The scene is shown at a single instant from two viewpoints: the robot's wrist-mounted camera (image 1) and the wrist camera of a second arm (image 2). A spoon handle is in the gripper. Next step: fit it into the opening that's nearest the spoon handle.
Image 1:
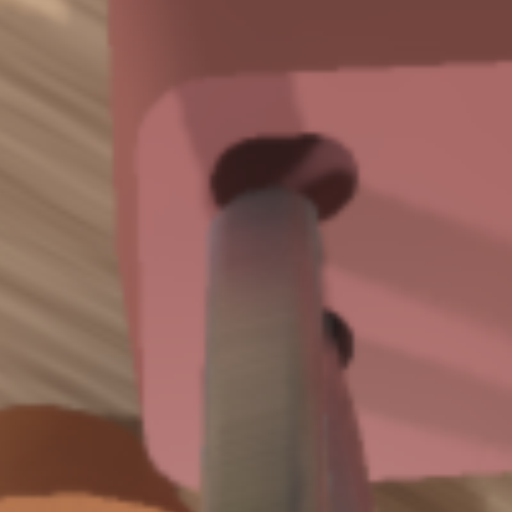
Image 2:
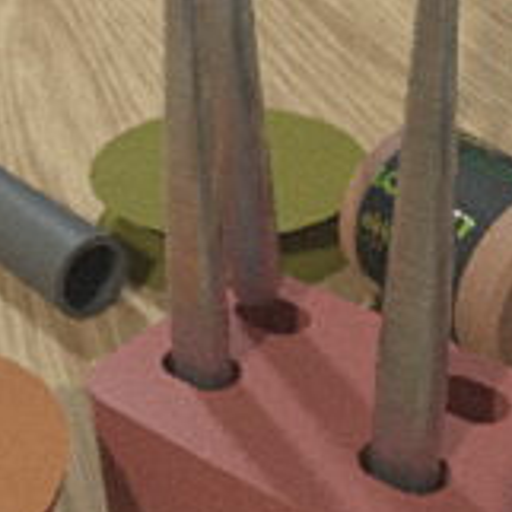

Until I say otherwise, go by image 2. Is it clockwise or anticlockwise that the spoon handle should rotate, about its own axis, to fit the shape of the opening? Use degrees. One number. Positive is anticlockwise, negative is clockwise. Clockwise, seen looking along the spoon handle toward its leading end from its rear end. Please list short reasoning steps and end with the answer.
Across its leading end, its midline runs from (240, 299) to (273, 303)
Matched to the opening, that would run from (242, 296) to (271, 305)
So it's rolled about 17° anticlockwise
Final answer: -17
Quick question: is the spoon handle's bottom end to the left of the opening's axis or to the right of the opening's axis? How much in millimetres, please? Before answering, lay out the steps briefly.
Leading end at (256, 301), opening at (272, 314)
Gap along the axis ≈ 2.3 mm
Pushed straight in, it lands at (257, 312)
Its miss has a component of 15.4 px to the left
Scale that way ≈ 6.16 px/mm
Offset = 15.4 / 6.16 = 2.5 mm
Final answer: left, 2.5 mm
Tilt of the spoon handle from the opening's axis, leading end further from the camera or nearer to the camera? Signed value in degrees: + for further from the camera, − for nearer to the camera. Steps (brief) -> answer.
Leading end at (256, 301)
30 mm back along its center line: (234, 128)
If it were straight, that would be at (253, 132)
The difference has a component of 6.0 px further from the camera
At about 2.9 px/mm, that's 6.0 / 2.9 = 2.1 mm
Its rear end leans asin(2.1 / 30) = 4° that way, so its leading end points nearer to the camera
Final answer: -4
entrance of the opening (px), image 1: (284, 180)
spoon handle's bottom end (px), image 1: (262, 205)
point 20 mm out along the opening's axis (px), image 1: (314, 286)
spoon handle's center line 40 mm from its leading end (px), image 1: (264, 444)
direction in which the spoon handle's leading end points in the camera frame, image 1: [0.00, -0.59, 0.81]
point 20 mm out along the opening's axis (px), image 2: (271, 206)
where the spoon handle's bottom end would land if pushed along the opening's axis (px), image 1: (259, 194)
